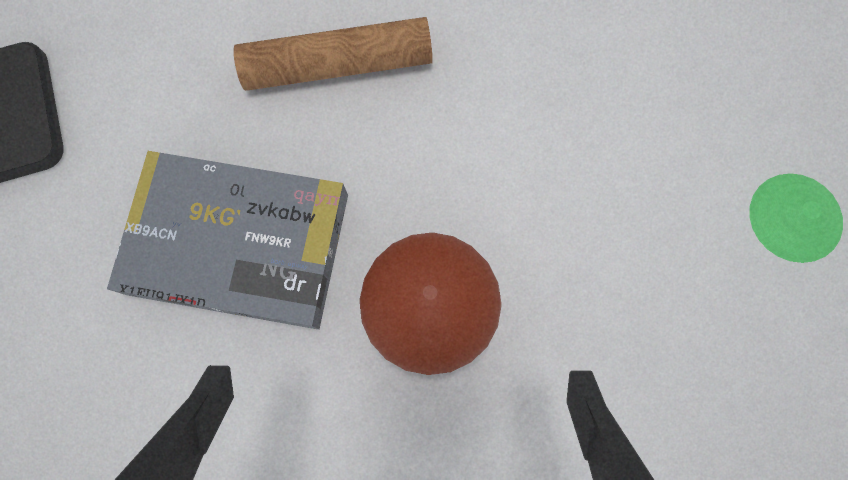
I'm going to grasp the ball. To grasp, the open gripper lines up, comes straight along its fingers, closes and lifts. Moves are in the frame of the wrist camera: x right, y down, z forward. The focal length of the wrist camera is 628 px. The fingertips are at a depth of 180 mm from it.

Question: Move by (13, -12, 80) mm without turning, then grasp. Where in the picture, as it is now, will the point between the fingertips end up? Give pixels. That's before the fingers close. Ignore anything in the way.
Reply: (437, 310)

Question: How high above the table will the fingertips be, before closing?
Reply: 38 mm

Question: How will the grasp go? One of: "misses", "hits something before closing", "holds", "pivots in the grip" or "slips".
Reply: holds

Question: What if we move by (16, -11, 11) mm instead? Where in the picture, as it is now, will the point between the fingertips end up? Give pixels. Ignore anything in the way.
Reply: (452, 340)

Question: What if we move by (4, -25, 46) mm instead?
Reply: (414, 284)

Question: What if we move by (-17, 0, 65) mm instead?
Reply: (363, 345)
